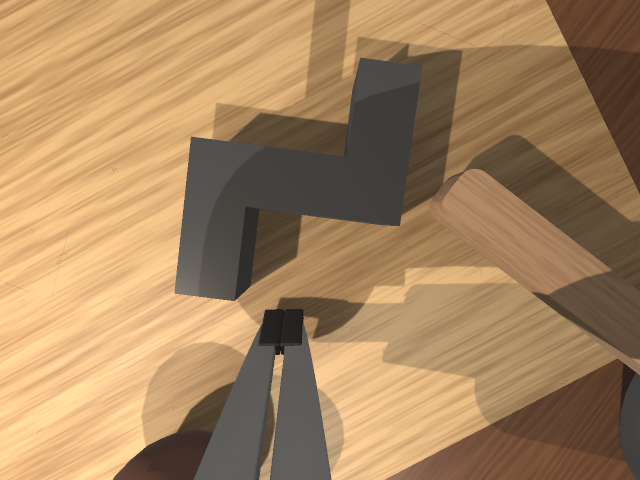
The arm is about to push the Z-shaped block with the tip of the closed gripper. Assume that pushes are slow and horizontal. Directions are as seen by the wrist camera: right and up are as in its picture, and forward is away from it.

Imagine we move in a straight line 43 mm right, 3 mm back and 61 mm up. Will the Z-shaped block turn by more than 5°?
Yes

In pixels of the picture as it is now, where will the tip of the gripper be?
(376, 183)

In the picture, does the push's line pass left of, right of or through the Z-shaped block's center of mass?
Right of it
